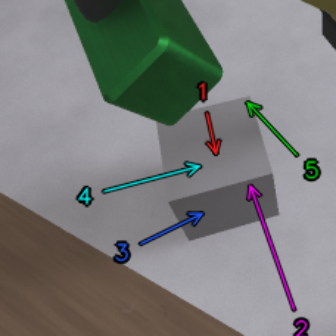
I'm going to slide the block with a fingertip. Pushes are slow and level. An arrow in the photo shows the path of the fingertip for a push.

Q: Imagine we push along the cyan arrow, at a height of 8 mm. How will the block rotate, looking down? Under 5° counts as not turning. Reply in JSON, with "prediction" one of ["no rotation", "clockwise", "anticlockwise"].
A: {"prediction": "clockwise"}
